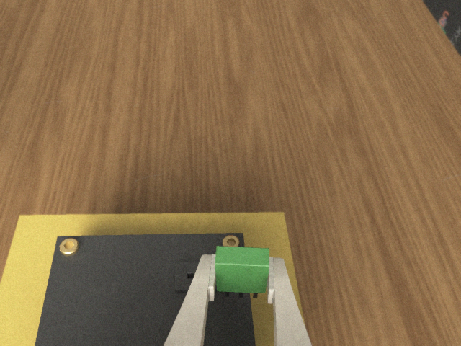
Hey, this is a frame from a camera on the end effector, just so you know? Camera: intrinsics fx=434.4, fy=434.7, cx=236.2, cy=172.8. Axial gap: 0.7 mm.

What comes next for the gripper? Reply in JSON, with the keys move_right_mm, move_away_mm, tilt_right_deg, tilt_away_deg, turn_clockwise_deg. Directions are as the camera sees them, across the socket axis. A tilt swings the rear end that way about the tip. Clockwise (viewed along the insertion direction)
{"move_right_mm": -14.4, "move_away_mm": 5.7, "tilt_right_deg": 5, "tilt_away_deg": 4, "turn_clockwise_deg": -7}
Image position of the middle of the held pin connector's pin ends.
(241, 295)
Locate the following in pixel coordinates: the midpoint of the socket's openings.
(204, 275)
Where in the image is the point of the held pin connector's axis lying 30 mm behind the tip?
(242, 258)
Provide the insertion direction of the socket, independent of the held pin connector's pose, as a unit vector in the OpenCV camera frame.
[-0.10, 0.64, 0.76]
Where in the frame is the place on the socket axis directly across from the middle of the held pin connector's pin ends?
(204, 274)
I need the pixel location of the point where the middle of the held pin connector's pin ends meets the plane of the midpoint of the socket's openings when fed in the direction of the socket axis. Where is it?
(240, 296)
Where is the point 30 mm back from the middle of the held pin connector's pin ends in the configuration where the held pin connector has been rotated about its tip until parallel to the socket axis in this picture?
(251, 253)
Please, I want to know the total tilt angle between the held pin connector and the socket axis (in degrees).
7°
